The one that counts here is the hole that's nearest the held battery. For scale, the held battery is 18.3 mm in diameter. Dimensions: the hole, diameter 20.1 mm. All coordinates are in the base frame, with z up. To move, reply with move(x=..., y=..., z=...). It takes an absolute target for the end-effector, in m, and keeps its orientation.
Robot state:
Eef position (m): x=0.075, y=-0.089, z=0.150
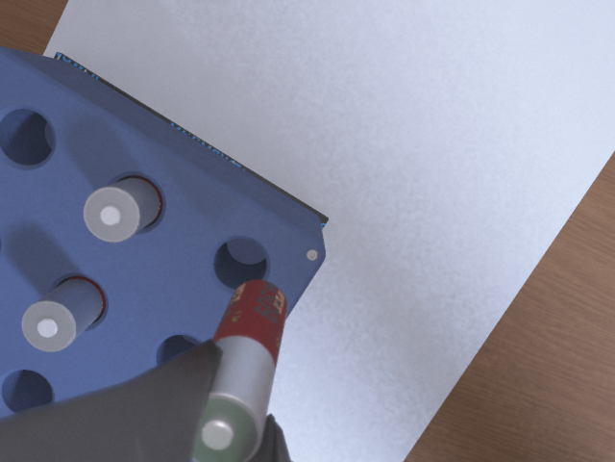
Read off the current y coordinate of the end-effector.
-0.089
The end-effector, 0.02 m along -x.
move(x=0.055, y=-0.089, z=0.150)
